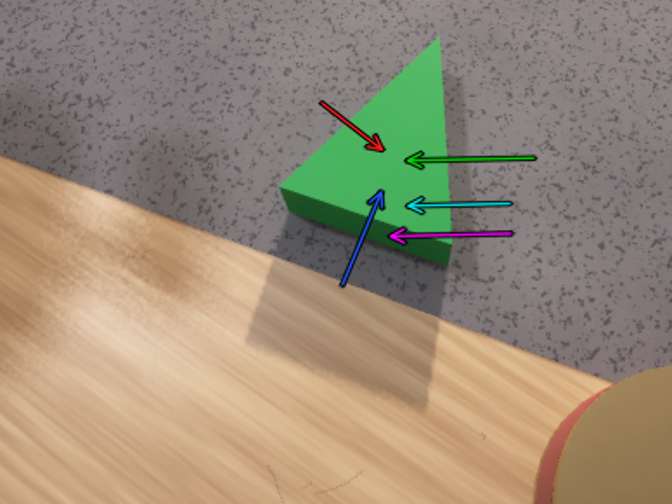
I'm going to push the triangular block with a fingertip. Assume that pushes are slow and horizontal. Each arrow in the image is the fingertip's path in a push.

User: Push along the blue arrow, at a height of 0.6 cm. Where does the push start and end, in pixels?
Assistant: From (342, 285) to (381, 192)

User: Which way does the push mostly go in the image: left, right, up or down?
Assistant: up

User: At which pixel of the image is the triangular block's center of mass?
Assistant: (392, 163)

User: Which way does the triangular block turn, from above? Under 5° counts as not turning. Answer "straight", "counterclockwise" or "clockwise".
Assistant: straight
